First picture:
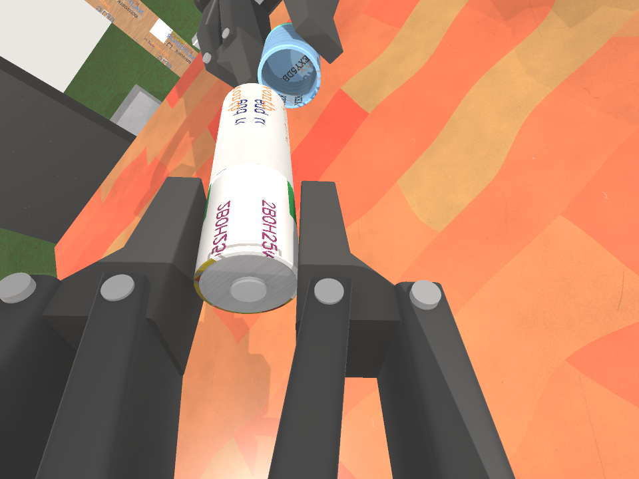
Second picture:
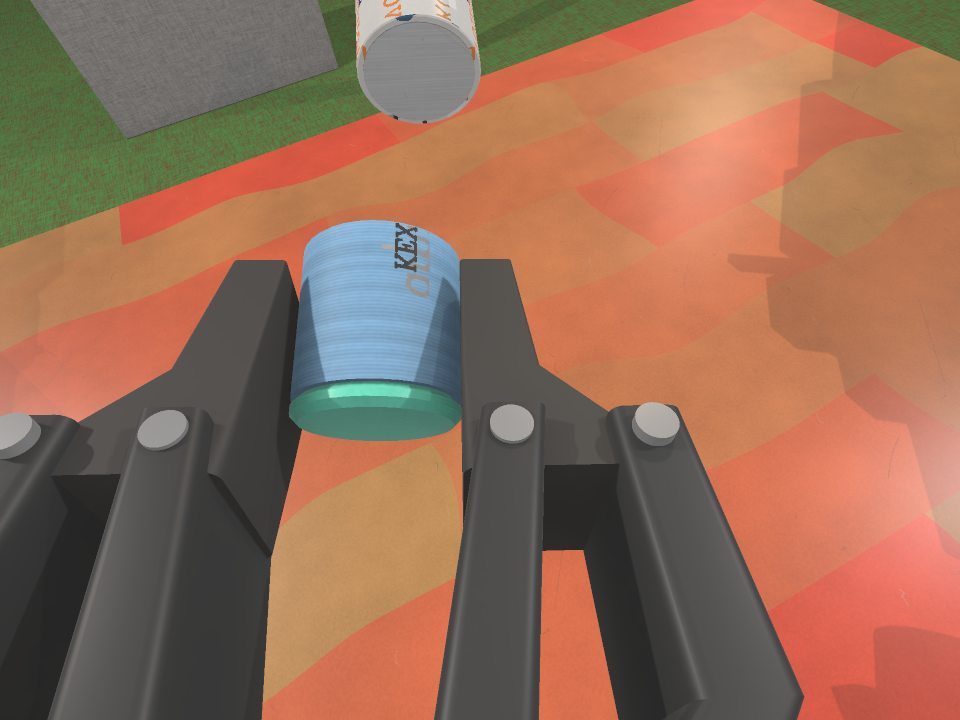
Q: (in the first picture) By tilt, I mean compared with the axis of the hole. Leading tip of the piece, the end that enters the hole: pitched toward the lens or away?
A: Away
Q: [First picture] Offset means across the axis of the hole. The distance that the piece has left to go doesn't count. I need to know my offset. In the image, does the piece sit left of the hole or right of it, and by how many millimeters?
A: Left of it, 9.9 mm
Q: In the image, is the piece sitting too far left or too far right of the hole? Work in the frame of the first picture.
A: Left
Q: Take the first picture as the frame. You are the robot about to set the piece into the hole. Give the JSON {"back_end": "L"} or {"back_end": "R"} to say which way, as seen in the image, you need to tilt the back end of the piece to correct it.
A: {"back_end": "L"}
